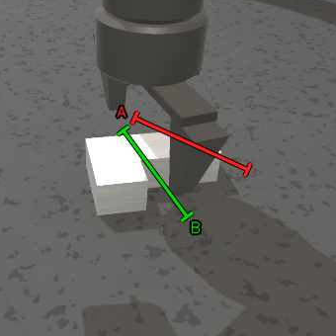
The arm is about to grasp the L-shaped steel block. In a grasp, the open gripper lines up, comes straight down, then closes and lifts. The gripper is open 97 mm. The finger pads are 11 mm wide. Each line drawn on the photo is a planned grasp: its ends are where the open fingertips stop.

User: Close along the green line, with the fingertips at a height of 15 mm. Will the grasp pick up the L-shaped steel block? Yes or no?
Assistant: Yes
